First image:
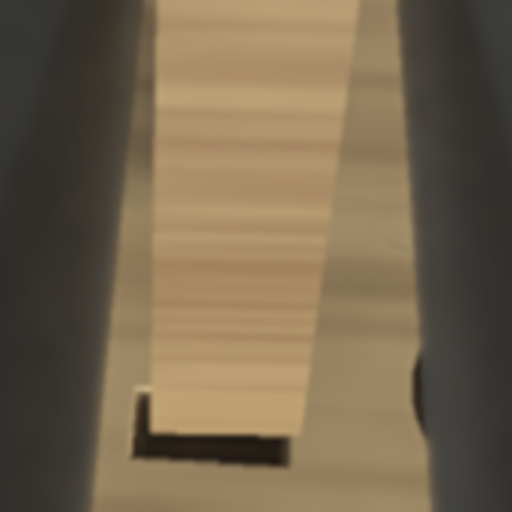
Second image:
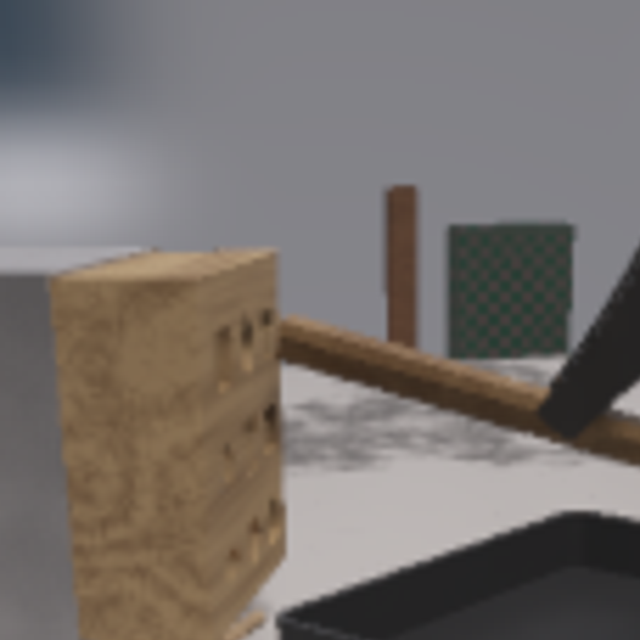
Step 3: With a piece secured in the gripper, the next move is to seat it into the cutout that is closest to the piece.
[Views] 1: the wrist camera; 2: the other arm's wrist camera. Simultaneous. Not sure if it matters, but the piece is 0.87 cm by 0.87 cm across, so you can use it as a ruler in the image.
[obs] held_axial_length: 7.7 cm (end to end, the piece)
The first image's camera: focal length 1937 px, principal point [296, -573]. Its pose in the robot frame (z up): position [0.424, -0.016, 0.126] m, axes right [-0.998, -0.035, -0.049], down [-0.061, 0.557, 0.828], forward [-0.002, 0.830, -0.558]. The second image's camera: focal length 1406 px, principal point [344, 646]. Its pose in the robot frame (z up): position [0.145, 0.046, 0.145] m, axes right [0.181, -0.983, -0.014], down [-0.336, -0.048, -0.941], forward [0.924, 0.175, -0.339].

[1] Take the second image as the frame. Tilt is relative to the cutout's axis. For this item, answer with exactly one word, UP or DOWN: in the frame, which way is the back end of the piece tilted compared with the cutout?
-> DOWN

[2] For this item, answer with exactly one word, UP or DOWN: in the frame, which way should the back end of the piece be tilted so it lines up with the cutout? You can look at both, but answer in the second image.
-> UP

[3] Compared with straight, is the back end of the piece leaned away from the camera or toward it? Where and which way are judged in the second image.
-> Away from the camera

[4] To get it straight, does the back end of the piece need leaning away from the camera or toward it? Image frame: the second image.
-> Toward the camera

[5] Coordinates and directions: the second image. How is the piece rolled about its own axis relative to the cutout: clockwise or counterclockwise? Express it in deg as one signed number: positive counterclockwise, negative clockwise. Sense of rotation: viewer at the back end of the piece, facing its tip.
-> 2.4

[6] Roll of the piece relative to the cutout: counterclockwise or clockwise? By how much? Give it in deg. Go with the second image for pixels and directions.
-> counterclockwise, 2.4°

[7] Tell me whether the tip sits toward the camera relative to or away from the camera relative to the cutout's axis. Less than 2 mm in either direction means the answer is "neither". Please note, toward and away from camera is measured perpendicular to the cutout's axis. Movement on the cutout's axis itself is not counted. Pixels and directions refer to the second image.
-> neither

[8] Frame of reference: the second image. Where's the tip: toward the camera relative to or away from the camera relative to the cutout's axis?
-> toward
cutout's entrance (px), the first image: [215, 374]
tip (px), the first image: [227, 358]
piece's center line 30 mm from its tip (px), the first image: [246, 86]
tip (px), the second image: [280, 337]
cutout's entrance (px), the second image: [268, 334]
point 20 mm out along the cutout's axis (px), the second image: [366, 335]
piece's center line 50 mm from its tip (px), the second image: [520, 408]
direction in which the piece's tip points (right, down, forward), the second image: [-0.95, -0.30, 0.09]
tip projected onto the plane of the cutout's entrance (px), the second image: [267, 337]
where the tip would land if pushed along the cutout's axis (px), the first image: [227, 366]
